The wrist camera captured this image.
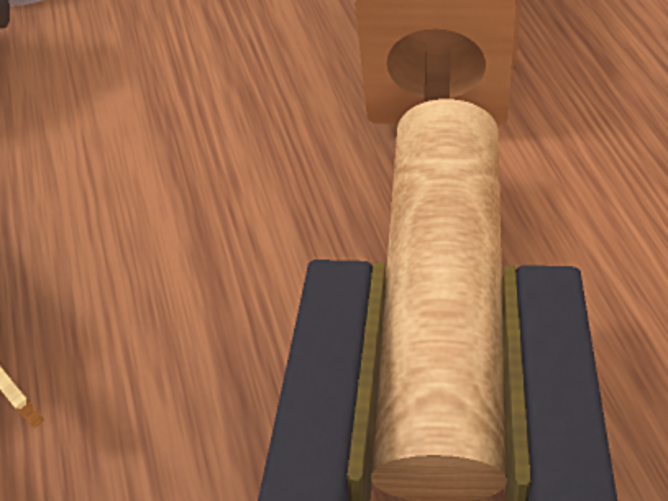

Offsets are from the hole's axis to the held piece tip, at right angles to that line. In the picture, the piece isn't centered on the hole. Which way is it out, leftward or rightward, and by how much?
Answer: Rightward, 2 mm
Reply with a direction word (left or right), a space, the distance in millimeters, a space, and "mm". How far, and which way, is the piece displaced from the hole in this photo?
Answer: right 2 mm
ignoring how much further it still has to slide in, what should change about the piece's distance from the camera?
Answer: make it closer
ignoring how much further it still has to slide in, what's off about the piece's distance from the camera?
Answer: it's too far
